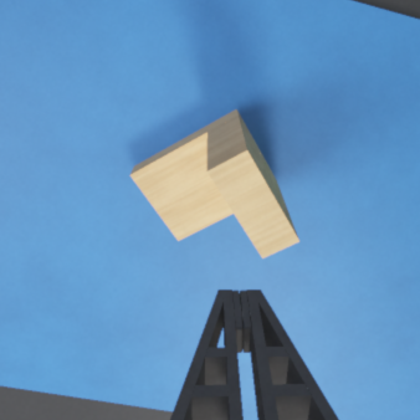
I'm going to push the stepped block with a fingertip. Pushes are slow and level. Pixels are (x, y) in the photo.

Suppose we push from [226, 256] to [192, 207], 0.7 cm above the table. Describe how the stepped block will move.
It slides, and turns clockwise by about 25° (seen from above).
